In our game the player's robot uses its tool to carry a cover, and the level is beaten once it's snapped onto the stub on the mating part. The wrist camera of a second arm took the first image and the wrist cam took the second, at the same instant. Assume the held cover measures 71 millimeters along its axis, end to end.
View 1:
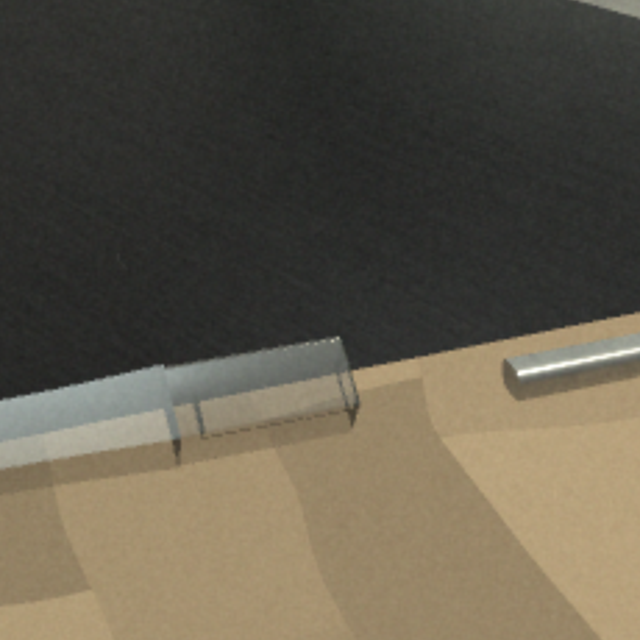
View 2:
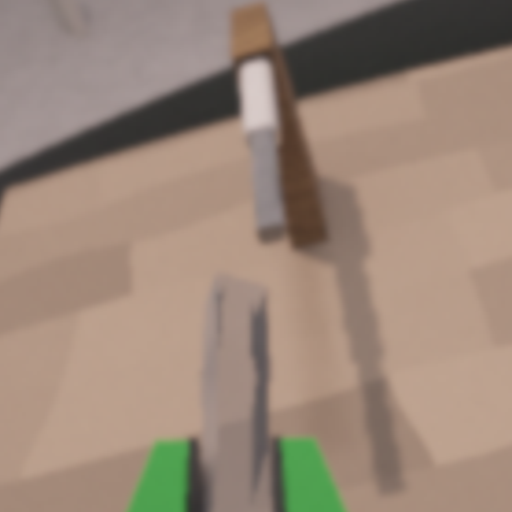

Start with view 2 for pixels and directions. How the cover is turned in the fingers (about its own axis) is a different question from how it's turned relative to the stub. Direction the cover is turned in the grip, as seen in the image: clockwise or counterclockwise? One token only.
clockwise
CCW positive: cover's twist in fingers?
-20°
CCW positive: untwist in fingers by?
+20°
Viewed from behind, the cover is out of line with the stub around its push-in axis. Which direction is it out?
Clockwise
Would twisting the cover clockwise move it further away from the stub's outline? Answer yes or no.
Yes
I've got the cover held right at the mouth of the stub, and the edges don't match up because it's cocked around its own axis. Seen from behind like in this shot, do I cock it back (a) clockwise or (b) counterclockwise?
b
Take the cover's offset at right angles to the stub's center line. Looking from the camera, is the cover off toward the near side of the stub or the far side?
Far side
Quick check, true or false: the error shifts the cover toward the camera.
False
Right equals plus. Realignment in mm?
7.9 mm
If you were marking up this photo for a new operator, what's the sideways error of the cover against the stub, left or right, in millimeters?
Left, 7.9 mm
